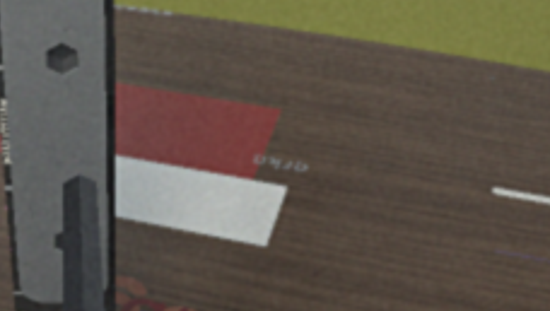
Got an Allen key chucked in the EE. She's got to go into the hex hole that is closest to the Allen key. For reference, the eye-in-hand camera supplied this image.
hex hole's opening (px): (62, 59)
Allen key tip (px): (79, 189)
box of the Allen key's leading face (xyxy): [62, 173, 96, 204]
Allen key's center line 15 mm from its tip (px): (81, 244)
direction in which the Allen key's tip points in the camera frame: [0.01, -0.52, 0.86]
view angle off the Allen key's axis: 34 deg
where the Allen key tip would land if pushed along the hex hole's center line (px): (76, 69)
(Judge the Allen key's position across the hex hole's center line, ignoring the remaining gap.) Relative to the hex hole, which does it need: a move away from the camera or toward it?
toward
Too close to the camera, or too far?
Too far.
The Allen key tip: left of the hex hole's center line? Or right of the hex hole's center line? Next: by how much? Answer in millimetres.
2.9 mm right
